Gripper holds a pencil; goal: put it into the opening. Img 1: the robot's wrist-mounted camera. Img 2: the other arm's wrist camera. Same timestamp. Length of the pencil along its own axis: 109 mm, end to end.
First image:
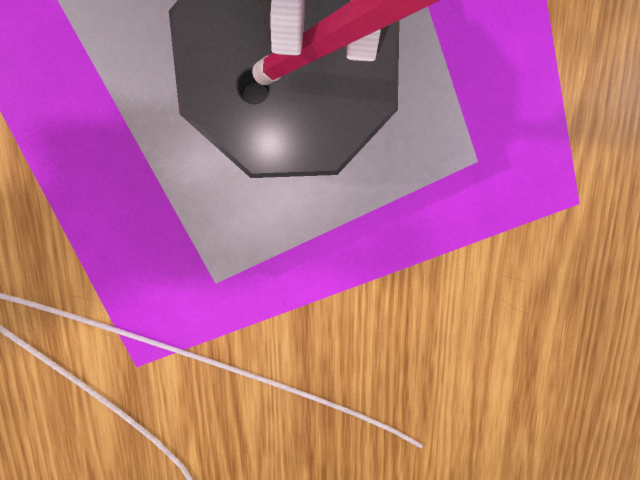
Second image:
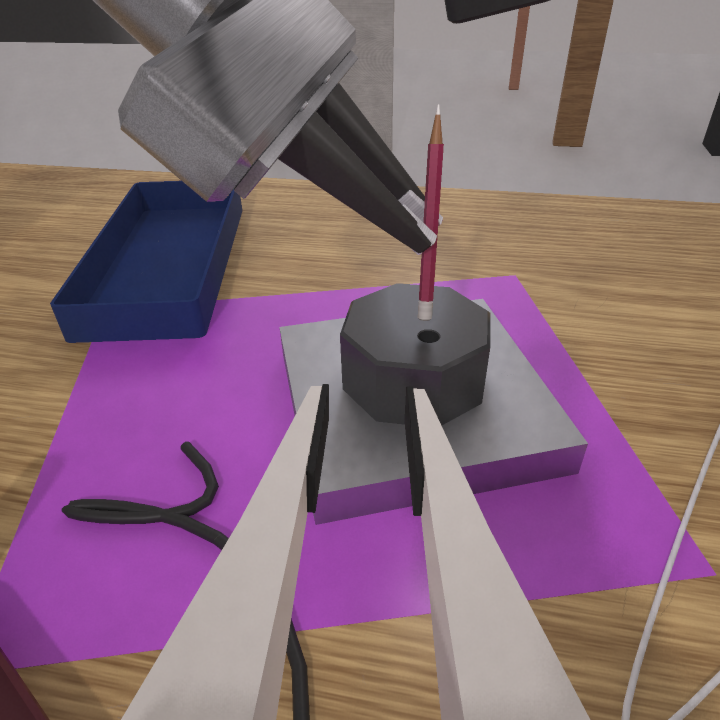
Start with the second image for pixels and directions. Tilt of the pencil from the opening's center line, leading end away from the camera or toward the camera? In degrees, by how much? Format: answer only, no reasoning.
19° toward

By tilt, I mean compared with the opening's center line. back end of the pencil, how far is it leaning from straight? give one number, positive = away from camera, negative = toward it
+19°

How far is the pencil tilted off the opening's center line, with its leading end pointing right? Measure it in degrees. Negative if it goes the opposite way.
0

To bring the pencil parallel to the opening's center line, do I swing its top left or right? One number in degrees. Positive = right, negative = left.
0

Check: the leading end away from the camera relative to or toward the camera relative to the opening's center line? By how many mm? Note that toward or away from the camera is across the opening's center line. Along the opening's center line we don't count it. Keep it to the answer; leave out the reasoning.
3.9 mm away

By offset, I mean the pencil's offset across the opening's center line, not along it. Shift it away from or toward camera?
Toward

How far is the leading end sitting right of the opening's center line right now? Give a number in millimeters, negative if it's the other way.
-2.8

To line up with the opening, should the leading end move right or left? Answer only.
Right
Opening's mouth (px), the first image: [253, 86]
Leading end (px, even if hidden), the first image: [262, 73]
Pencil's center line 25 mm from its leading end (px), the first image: [289, 58]
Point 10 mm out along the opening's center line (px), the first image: [252, 82]
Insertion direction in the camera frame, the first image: [-0.12, -0.23, 0.96]
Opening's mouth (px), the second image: [428, 336]
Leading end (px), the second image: [424, 319]
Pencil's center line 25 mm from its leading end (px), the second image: [427, 274]
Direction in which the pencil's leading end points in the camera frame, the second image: [-0.03, 0.94, 0.33]
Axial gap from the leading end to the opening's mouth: 8.2 mm
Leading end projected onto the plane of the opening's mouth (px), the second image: [423, 331]
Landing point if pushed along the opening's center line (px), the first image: [263, 77]

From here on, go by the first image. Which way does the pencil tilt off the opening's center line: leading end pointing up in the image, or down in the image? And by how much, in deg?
1° down
